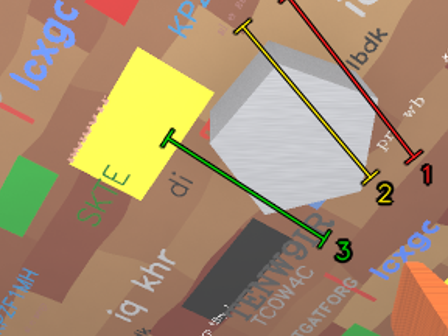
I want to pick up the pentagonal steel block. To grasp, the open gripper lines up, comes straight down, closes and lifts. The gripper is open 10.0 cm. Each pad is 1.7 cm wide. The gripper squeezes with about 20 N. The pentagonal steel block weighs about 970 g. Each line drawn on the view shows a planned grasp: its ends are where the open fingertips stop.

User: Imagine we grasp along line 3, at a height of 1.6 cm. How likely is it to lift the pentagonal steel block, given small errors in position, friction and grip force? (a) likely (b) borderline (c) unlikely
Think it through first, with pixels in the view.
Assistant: Open fingertips: (167, 138) and (324, 239)
Way in: clear.
The fingers overlap it by 2.0 cm from their tips.
They meet a corner or a slope.
That's too steep for friction to hold.
Answer: c
